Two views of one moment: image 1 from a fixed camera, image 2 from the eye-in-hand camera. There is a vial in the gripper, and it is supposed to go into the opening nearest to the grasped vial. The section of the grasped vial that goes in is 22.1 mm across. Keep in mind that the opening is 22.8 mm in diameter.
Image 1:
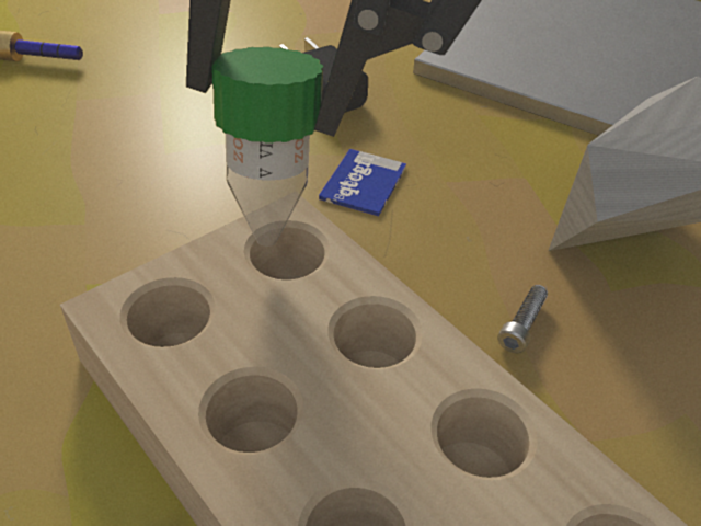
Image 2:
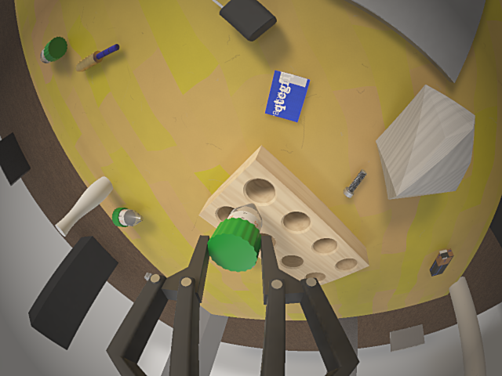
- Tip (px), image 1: (266, 241)
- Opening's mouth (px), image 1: (287, 249)
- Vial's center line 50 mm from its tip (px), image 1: (268, 72)
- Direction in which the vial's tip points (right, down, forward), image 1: [-0.07, 0.83, 0.56]
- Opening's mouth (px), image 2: (259, 192)
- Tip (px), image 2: (252, 206)
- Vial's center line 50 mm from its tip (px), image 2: (232, 251)
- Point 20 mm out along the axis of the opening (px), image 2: (254, 210)
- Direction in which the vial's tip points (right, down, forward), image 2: [0.22, -0.43, 0.88]
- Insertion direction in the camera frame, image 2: [0.22, -0.59, 0.77]
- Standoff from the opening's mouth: 8.6 mm
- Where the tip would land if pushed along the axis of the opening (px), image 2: (254, 199)
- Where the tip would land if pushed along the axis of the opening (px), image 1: (268, 262)

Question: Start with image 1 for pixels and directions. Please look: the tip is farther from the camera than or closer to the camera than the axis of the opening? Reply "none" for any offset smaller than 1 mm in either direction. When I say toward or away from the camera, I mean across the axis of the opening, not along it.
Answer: Closer

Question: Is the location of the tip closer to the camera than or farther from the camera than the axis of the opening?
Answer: Closer

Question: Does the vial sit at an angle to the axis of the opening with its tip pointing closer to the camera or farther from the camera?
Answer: Closer

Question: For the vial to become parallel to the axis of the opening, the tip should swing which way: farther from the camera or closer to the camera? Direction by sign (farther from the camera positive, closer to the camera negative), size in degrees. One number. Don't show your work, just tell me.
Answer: +11

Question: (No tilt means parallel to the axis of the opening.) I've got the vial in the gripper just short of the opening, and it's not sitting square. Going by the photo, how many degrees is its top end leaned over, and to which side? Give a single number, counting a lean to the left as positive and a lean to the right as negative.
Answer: -3°

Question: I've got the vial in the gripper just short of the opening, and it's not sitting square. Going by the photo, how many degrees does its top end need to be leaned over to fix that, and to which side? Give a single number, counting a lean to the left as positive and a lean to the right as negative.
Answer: 3°

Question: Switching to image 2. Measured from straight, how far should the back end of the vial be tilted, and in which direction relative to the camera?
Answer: 11°, away from the camera

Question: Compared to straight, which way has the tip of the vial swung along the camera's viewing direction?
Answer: Away from the camera
